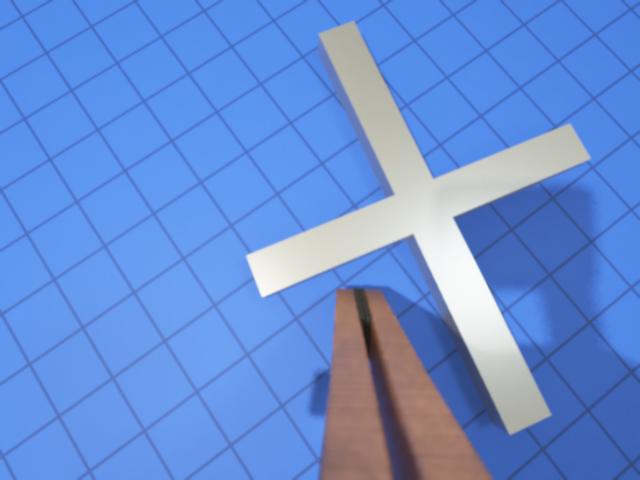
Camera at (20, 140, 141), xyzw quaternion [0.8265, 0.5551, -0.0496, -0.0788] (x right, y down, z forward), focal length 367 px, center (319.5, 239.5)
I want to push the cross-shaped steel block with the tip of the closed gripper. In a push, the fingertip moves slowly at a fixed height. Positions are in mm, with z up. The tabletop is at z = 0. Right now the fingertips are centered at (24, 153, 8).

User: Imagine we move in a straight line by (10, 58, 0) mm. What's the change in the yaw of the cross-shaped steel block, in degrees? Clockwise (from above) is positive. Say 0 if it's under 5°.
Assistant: -26

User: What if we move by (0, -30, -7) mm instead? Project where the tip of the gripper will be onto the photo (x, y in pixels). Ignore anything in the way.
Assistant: (281, 337)
